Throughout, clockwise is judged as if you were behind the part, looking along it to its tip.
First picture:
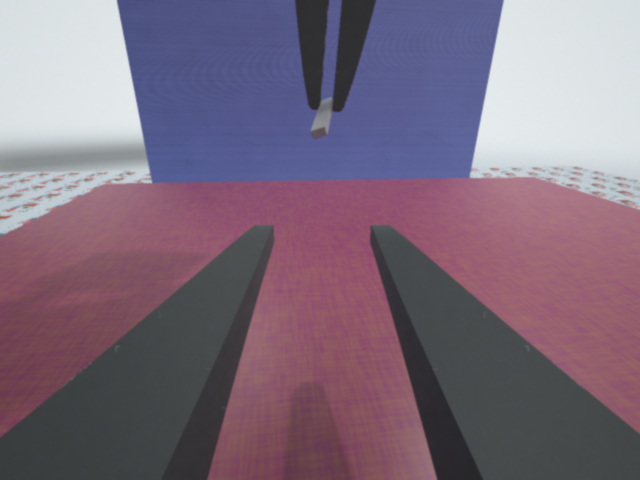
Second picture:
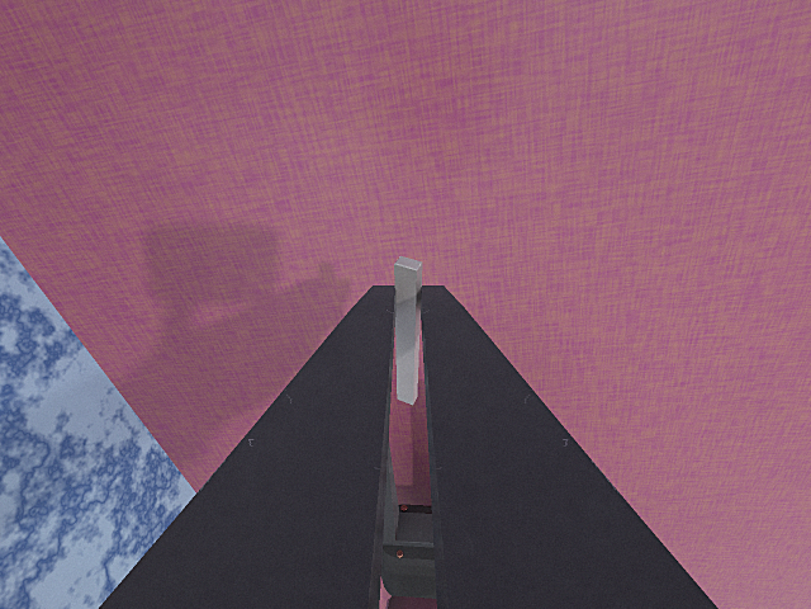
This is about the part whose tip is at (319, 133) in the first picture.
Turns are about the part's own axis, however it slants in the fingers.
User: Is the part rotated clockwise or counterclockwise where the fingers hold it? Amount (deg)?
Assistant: 24 degrees clockwise
